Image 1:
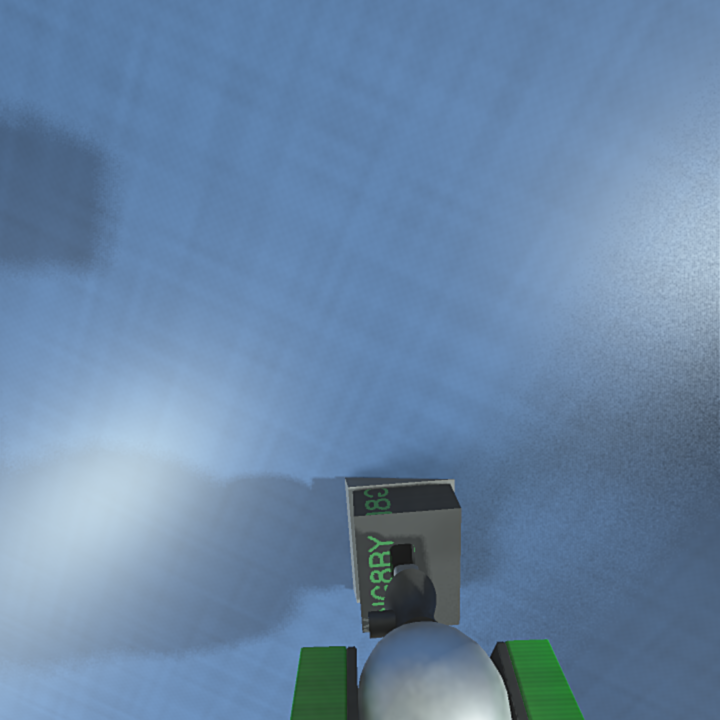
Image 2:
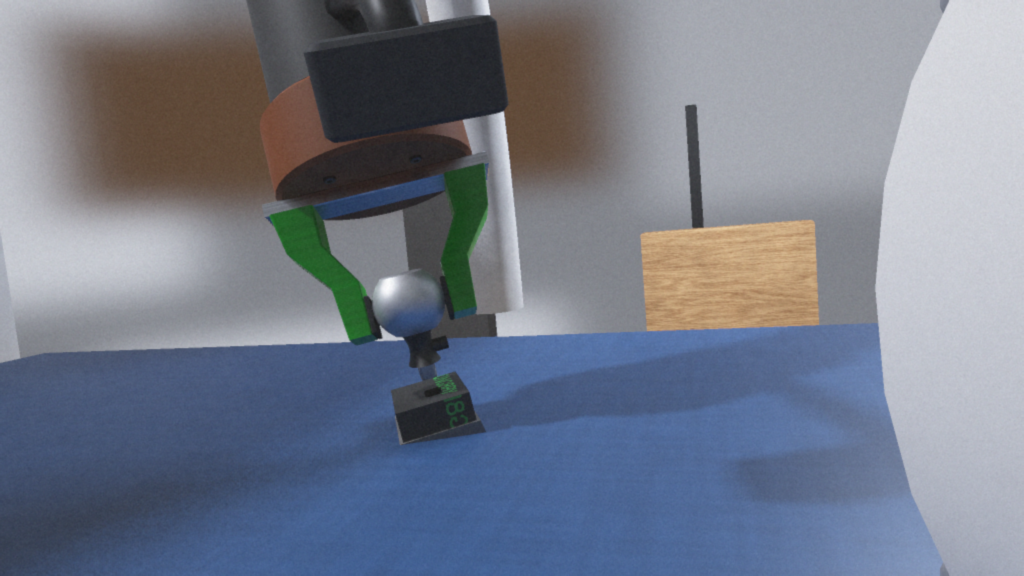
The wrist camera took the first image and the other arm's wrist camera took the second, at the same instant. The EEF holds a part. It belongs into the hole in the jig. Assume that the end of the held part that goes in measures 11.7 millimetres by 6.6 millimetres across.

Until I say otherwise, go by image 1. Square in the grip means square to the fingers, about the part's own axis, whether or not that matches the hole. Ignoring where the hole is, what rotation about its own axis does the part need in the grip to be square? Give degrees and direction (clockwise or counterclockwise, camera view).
4° clockwise
